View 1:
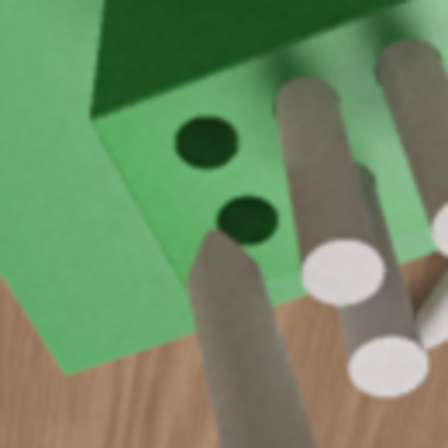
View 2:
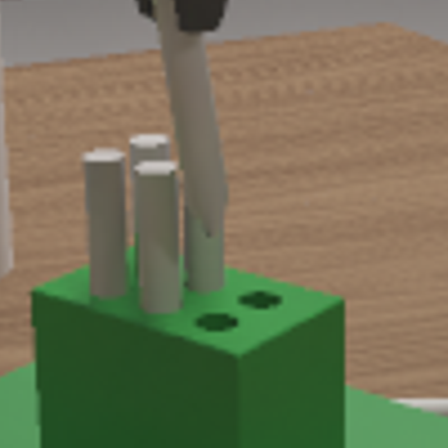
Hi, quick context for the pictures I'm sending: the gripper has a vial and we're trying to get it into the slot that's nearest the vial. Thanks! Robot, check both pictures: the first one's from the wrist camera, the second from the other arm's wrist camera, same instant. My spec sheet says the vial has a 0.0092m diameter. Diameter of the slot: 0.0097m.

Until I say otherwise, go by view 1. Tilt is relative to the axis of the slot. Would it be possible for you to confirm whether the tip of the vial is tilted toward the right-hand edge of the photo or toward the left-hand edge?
It is tilted toward the left-hand edge.

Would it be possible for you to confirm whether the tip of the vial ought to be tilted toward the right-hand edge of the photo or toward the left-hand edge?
It ought to be tilted toward the right-hand edge.

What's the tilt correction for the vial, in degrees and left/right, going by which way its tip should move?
7° right

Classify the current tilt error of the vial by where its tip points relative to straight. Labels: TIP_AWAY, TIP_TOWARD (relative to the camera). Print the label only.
TIP_AWAY

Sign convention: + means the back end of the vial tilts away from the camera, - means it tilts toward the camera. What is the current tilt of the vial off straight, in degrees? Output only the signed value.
-4

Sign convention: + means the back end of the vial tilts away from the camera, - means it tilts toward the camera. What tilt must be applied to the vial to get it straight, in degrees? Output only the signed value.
+4
